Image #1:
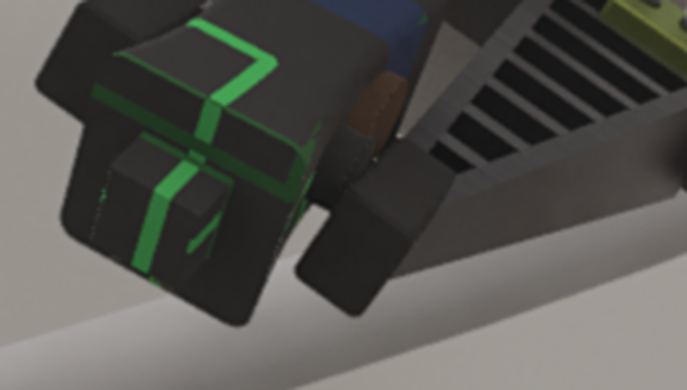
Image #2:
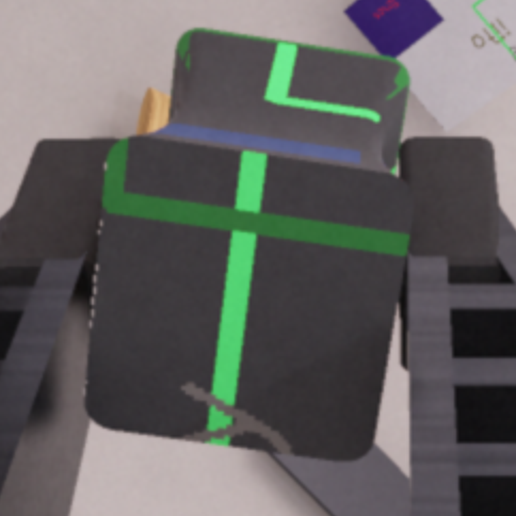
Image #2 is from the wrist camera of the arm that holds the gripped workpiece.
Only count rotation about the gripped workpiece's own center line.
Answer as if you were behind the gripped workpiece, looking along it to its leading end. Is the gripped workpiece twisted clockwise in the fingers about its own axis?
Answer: yes

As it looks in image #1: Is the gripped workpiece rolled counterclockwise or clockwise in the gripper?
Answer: counterclockwise

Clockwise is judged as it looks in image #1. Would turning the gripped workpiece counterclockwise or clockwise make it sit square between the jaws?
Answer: clockwise
